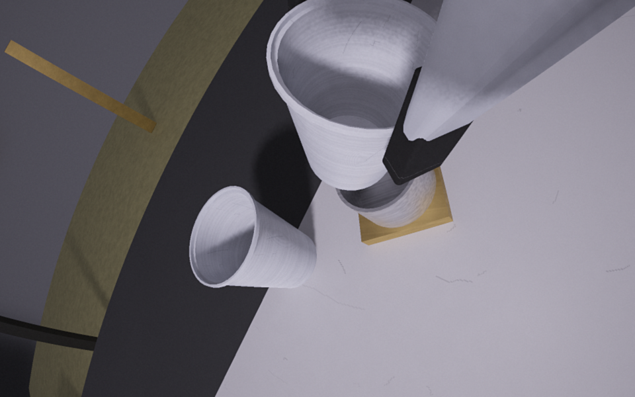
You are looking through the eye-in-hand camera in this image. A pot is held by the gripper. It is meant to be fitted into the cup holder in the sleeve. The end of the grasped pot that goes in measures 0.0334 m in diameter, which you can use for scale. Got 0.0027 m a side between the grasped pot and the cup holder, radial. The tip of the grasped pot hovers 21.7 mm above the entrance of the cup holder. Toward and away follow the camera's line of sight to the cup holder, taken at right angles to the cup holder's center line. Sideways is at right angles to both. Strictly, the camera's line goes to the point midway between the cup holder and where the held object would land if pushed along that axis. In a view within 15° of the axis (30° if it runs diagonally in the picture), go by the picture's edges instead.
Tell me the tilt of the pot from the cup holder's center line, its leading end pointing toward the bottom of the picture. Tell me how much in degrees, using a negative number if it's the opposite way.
+23.6
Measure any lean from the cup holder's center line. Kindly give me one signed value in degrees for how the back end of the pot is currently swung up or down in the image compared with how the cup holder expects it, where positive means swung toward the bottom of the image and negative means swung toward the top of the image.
-23.6°
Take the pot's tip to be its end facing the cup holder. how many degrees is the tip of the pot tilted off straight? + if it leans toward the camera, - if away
-26.8°
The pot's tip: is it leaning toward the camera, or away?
away
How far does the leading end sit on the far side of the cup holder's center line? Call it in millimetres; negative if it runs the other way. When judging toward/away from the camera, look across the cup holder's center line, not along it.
-2.0
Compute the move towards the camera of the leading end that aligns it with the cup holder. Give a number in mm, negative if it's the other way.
-2.0
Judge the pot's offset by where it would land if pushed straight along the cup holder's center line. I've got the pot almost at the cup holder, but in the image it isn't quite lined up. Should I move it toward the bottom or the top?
top
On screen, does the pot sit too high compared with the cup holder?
No
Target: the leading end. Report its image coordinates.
[349, 150]
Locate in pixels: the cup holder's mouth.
[374, 167]
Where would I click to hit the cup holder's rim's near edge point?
[402, 192]
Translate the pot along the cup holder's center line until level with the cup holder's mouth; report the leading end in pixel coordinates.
[374, 172]
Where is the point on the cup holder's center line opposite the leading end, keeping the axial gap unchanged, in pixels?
[349, 144]
